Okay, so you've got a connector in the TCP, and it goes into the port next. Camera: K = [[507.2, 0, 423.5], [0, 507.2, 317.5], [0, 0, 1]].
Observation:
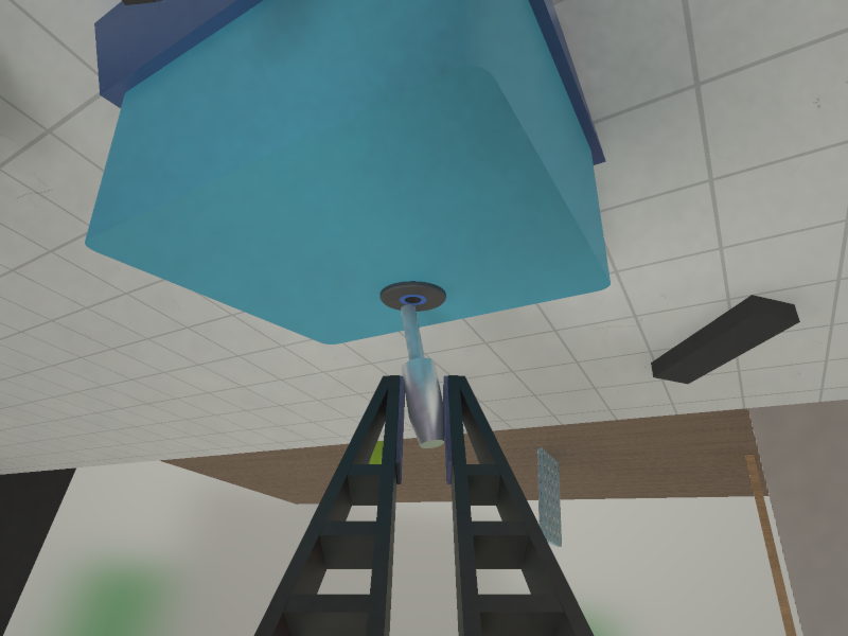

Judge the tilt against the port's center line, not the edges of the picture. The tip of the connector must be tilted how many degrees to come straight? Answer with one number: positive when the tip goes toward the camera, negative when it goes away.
+12°
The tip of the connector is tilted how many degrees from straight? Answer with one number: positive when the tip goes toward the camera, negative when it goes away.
-12°
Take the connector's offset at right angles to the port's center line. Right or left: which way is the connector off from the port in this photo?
It's off to the left.
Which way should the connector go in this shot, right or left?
It should go right.
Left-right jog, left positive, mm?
-1.5 mm
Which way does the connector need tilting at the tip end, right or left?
Right
